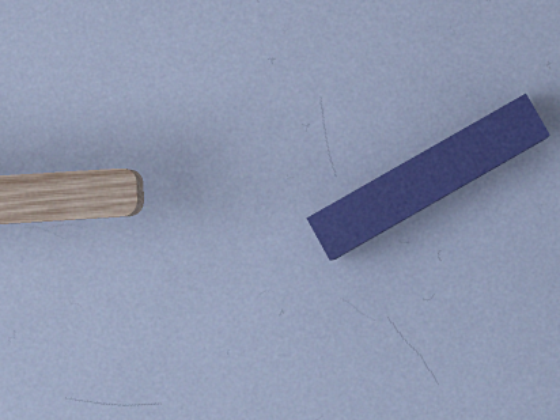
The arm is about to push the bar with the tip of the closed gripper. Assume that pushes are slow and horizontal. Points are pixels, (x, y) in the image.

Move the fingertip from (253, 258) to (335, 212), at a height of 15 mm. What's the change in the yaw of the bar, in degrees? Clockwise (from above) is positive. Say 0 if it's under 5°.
0
